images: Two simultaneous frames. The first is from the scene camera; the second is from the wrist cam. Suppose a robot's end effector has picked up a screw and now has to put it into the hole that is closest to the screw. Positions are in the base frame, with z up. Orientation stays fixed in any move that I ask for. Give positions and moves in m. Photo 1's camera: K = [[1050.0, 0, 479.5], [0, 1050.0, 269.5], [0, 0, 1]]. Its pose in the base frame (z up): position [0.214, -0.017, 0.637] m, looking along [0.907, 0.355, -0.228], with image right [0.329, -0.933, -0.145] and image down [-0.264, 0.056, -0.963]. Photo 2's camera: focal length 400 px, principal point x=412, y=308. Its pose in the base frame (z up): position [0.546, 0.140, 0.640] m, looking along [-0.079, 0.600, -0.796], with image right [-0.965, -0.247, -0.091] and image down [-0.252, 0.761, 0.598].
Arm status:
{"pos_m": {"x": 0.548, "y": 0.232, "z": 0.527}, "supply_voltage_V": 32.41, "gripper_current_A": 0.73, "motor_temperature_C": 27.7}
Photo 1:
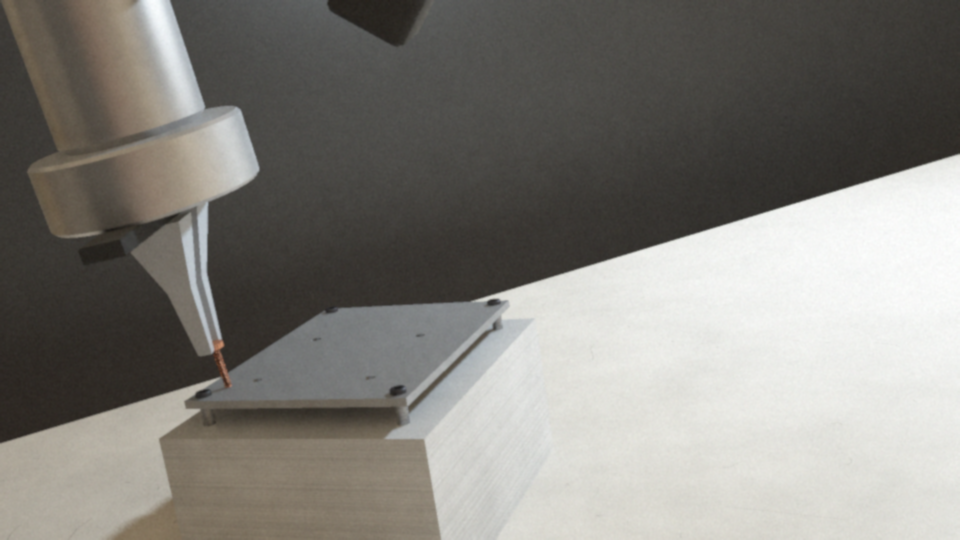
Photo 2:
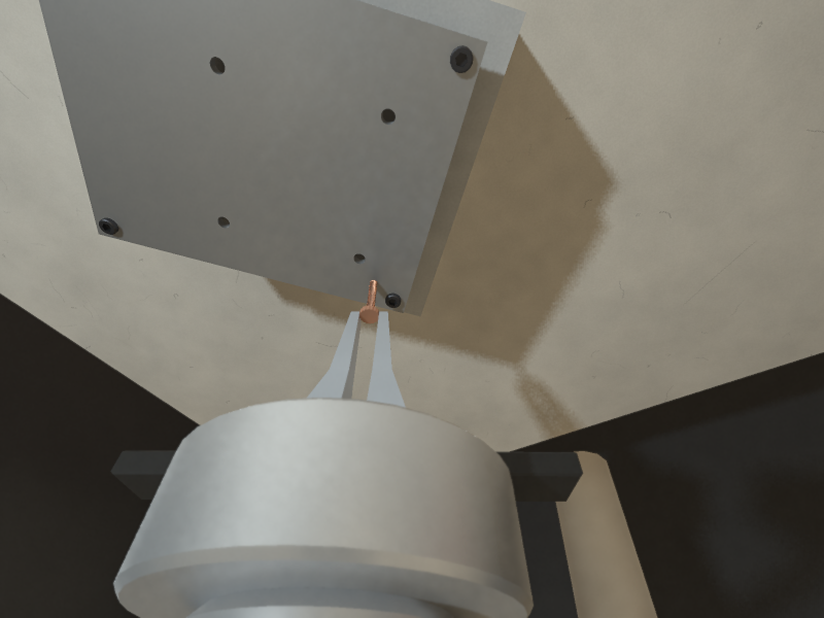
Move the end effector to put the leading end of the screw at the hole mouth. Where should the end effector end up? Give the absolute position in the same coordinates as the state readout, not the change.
{"x": 0.555, "y": 0.223, "z": 0.527}
